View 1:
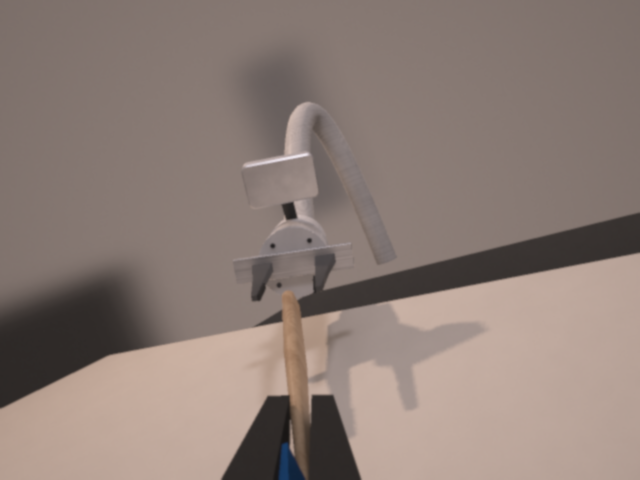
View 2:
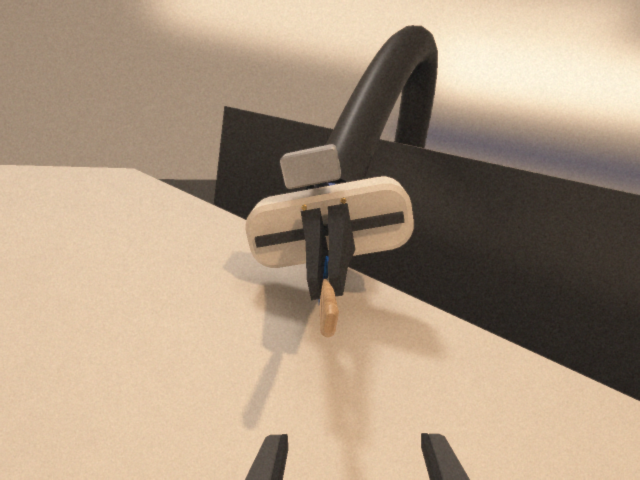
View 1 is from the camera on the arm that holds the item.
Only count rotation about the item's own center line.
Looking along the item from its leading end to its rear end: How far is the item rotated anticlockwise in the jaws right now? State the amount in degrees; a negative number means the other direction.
-20
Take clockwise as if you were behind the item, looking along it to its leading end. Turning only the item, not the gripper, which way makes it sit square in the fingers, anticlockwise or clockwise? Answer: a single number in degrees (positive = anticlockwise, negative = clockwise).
-20
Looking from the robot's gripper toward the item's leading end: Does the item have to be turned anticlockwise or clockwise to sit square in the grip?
Clockwise
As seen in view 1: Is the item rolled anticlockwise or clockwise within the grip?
Anticlockwise
